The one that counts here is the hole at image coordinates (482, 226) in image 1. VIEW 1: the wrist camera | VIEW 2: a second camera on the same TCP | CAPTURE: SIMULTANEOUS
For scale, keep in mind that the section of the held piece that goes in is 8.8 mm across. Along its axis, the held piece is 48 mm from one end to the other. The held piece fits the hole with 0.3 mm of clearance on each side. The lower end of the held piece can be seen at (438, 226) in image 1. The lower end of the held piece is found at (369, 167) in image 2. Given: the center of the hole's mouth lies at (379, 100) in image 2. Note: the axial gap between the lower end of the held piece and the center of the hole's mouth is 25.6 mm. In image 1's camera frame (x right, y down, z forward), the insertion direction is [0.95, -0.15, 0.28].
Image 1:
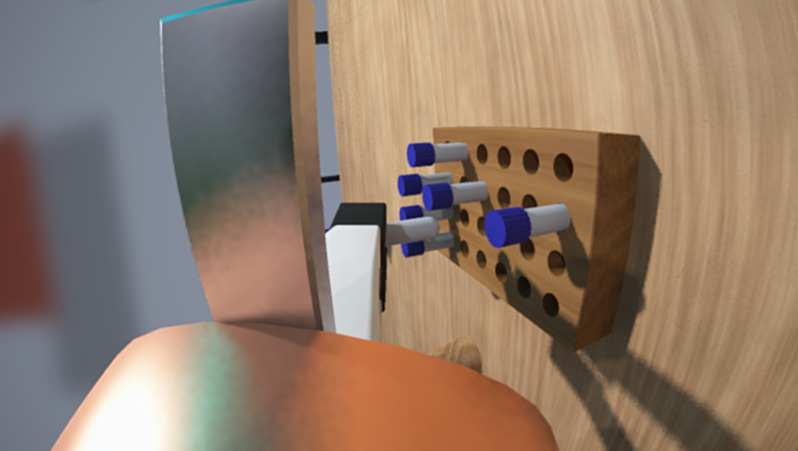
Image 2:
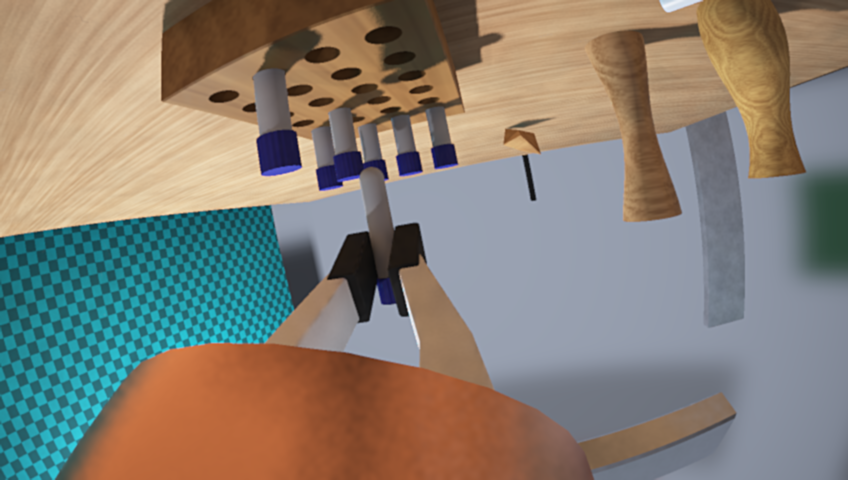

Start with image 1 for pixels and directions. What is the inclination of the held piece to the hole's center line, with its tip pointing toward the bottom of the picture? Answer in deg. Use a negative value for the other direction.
0

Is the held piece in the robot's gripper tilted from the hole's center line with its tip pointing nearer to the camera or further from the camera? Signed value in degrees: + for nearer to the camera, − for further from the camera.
0

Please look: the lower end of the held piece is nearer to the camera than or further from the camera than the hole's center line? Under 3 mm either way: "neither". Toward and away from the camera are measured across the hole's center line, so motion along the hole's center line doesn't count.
nearer

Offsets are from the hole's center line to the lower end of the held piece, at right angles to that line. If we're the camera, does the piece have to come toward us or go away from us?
away from us

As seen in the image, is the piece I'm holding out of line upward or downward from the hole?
upward
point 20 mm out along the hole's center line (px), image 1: (442, 233)
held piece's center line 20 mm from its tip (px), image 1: (390, 234)
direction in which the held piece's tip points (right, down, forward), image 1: [0.95, -0.15, 0.28]
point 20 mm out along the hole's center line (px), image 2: (388, 151)
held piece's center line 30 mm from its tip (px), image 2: (385, 251)
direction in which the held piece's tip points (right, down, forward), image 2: [-0.19, -0.98, -0.09]
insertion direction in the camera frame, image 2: [-0.19, -0.98, -0.09]
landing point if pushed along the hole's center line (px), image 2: (357, 99)
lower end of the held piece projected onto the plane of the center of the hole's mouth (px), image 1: (491, 217)

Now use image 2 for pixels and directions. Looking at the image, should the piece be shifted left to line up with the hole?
No
